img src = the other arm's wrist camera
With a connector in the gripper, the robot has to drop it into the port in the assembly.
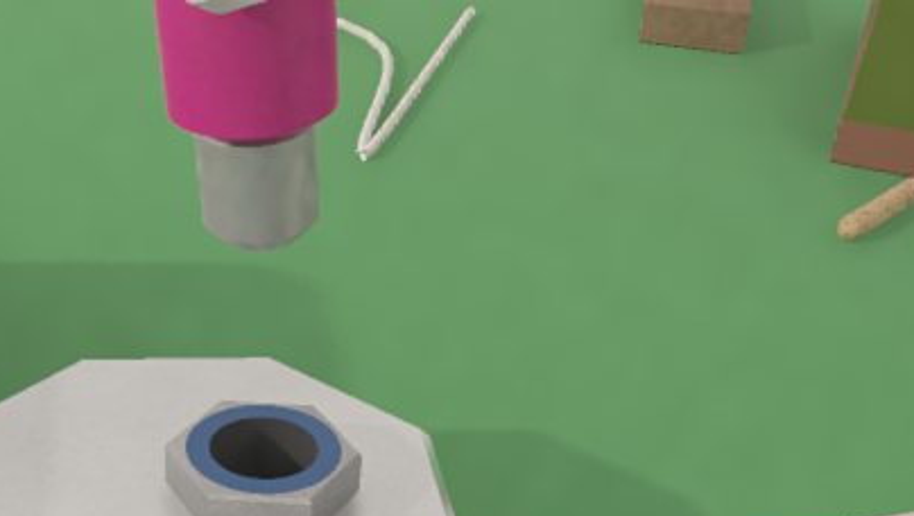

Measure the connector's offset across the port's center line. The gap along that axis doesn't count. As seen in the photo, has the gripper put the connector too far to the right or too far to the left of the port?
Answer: It has put it too far to the left.
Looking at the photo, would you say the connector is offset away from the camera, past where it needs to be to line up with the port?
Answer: Yes
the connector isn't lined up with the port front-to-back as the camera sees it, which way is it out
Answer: back, away from the camera
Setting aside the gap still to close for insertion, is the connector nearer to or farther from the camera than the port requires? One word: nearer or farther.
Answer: farther
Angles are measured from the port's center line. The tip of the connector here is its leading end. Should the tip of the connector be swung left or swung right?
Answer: It should be swung left.
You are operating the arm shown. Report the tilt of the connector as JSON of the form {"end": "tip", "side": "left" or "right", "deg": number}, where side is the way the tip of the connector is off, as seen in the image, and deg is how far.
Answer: {"end": "tip", "side": "right", "deg": 6}
